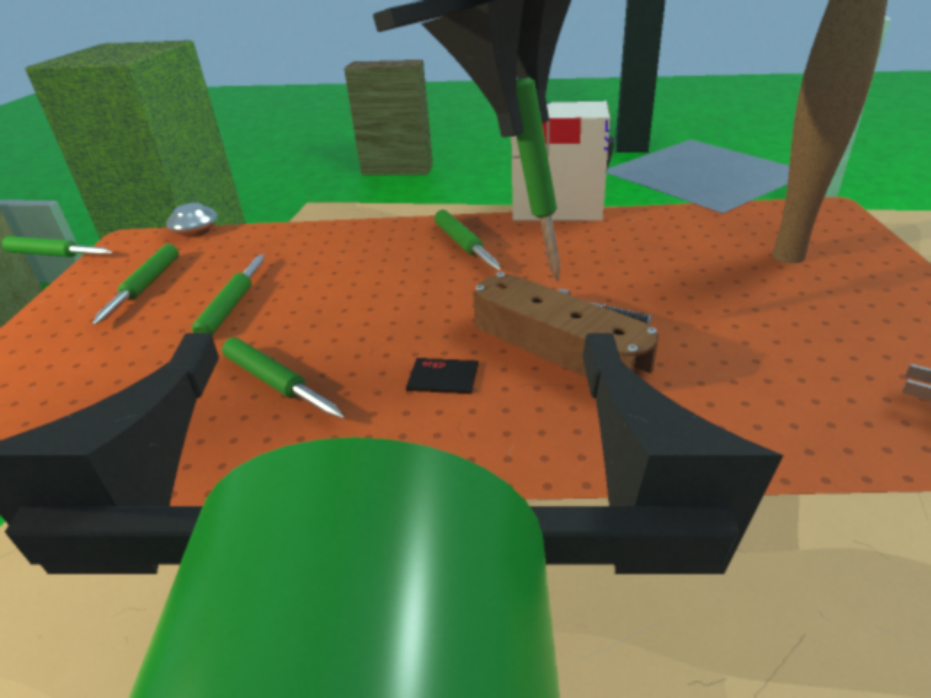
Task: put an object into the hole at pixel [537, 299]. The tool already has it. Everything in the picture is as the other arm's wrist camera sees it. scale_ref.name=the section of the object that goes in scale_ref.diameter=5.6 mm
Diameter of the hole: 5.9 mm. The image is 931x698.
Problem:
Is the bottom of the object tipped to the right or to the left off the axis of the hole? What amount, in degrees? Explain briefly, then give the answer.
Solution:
Bottom at [557, 282]
50 mm back along its center line: [538, 179]
If it were straight, that would be at [560, 181]
The difference has a component of 22.6 px to the left
At about 2.29 px/mm, that's 22.6 / 2.29 = 9.9 mm
Its rear end leans asin(9.9 / 50) = 11° that way, so its bottom points to the right
Final answer: 11 deg right
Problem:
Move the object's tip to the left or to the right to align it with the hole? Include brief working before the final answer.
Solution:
Bottom at [557, 282], hole at [537, 299]
Gap along the axis ≈ 14.0 mm
Pushed straight in, it lands at [557, 306]
Its miss has a component of 19.7 px to the right
Scale that way ≈ 2.02 px/mm
Offset = 19.7 / 2.02 = 9.8 mm
Final answer: Left
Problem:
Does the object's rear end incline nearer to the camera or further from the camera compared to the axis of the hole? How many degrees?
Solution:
7 deg further
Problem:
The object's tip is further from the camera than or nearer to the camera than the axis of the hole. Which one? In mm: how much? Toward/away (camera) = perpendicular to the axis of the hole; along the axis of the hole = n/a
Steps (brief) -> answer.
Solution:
Bottom at [557, 282], hole at [537, 299]
Gap along the axis ≈ 14.0 mm
Pushed straight in, it lands at [557, 306]
Its miss has a component of 7.5 px nearer to the camera
Scale that way ≈ 1.06 px/mm
Offset = 7.5 / 1.06 = 7.1 mm
Final answer: 7.1 mm nearer
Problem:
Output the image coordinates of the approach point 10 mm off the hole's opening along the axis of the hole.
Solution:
[537, 281]
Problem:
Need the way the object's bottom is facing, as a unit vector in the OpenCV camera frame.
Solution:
[0.24, 0.86, 0.44]
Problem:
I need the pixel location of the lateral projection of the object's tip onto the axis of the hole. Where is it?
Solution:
[537, 274]
